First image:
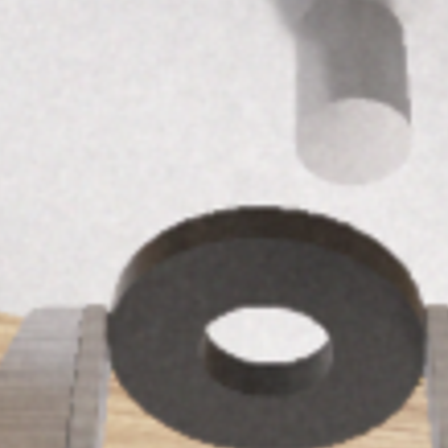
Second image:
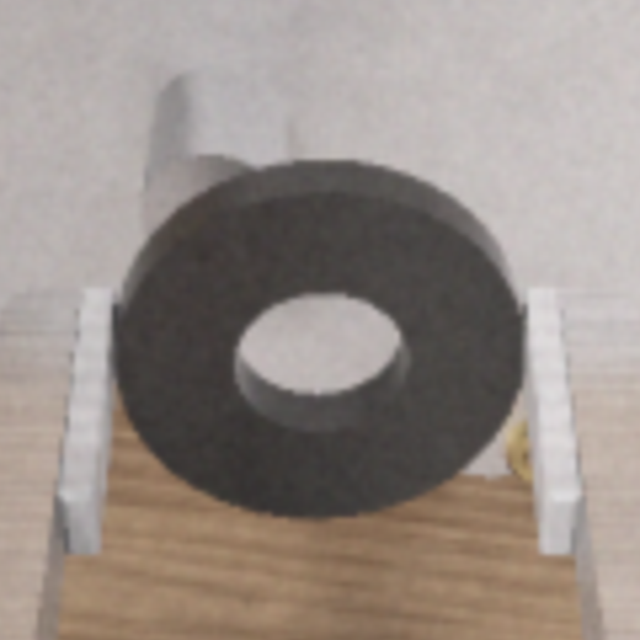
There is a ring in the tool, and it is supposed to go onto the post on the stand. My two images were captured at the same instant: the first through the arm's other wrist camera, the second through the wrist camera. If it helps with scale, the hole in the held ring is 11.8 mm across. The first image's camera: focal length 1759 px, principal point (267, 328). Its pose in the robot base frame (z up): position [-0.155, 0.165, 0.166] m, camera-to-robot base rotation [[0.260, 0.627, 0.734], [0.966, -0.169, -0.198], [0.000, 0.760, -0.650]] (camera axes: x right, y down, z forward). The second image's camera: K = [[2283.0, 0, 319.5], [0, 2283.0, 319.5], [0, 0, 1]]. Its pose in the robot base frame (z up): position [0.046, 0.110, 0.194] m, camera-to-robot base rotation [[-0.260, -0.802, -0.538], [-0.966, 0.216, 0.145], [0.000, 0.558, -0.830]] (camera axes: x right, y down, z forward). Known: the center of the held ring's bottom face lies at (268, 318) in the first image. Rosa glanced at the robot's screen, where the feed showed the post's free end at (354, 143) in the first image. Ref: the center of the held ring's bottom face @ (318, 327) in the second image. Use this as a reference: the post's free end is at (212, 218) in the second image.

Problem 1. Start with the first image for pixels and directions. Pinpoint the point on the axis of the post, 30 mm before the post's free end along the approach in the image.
(365, 389)
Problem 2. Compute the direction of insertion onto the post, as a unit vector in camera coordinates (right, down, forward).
[0.00, -0.76, 0.65]
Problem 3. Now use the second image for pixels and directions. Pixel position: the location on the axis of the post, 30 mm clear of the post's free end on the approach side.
(195, 453)
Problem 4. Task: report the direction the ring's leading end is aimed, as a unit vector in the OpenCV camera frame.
[-0.04, -0.59, 0.80]
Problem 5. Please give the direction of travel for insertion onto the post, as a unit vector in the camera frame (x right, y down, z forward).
[0.00, -0.56, 0.83]
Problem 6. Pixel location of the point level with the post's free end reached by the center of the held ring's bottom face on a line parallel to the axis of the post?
(318, 184)
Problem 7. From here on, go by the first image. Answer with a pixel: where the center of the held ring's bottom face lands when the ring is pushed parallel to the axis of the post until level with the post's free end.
(268, 166)
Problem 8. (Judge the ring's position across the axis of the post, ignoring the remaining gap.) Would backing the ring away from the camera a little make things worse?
Yes
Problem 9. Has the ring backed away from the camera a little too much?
Yes
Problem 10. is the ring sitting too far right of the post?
no
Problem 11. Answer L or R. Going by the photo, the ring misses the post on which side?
L
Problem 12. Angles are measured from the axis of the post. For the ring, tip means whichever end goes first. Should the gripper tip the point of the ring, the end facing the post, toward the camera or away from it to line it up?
Toward the camera
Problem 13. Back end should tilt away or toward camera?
away
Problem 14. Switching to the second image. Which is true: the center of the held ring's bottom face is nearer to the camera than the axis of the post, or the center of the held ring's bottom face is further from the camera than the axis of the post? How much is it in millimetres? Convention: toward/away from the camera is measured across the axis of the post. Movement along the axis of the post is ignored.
3.4 mm nearer
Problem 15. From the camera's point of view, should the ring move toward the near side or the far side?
Toward the far side.
